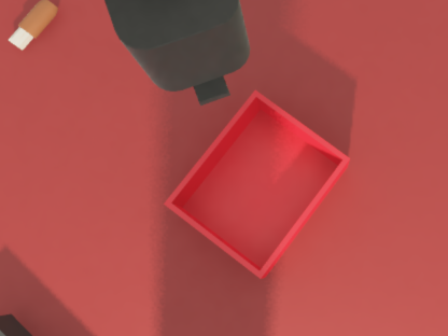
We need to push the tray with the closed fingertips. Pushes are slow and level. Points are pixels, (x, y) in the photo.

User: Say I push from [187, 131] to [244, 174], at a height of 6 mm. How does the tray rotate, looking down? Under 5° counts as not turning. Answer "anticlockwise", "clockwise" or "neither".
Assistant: neither
